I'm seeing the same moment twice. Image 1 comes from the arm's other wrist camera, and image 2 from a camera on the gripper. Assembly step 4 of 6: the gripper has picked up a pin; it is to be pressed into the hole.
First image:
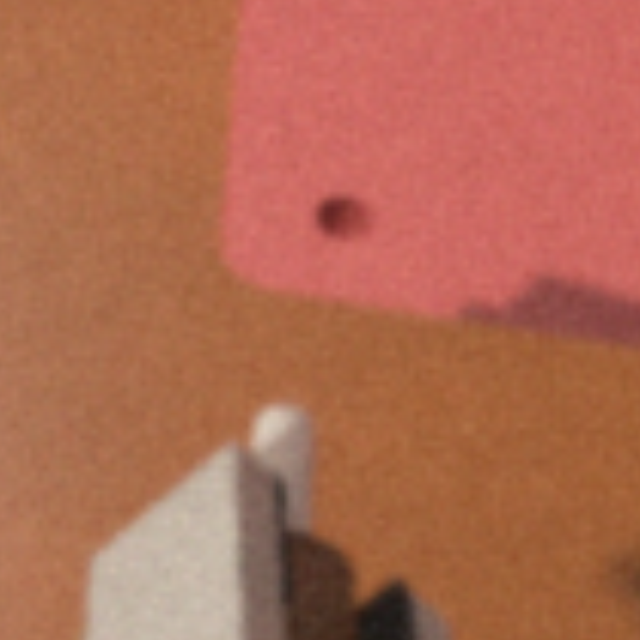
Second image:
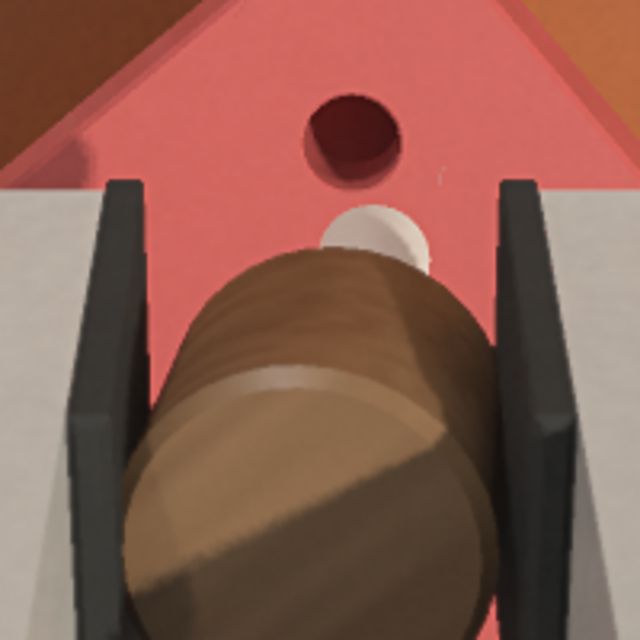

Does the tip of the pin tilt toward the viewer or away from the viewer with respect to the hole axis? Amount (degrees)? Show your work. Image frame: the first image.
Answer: If it were straight, the pin would be seen about 46° from end-on
It's seen about 44° from end-on
Its back end leans 46 - 44 = 2° toward the viewer, so its tip points away from the viewer
=> 2° away
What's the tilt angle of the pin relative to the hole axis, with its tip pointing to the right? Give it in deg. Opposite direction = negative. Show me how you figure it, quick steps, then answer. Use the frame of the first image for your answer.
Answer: Tip at (284, 428)
10 mm back along its center line: (279, 519)
If it were straight, that would be at (265, 520)
The difference has a component of 14.2 px to the right
At about 13.34 px/mm, that's 14.2 / 13.34 = 1.1 mm
Its back end leans asin(1.1 / 10) = 6° that way, so its tip points to the left
=> -6
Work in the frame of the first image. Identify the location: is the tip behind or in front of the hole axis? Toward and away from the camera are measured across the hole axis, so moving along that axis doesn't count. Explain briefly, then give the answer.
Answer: Tip at (284, 428), hole at (344, 219)
Gap along the axis ≈ 27.2 mm
Pushed straight in, it lands at (331, 208)
Its miss has a component of 7.9 px toward the viewer
Scale that way ≈ 8.76 px/mm
Offset = 7.9 / 8.76 = 0.9 mm
=> In front
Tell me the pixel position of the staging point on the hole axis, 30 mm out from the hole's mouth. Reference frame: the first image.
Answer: (294, 464)
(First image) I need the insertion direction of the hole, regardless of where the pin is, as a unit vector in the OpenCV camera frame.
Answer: [0.16, -0.68, 0.72]
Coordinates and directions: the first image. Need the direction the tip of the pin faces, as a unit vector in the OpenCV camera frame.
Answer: [0.05, -0.67, 0.74]
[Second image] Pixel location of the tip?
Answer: (373, 258)
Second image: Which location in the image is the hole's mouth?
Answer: (351, 143)
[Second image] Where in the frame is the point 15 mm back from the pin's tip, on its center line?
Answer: (341, 393)
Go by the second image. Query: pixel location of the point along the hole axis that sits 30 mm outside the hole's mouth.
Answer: (332, 275)
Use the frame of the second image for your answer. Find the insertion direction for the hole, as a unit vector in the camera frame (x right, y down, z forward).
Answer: [0.04, -0.10, 0.99]
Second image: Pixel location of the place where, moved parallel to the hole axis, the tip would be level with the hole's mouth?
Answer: (382, 142)
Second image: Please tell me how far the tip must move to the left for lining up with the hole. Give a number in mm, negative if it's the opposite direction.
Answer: 1.6
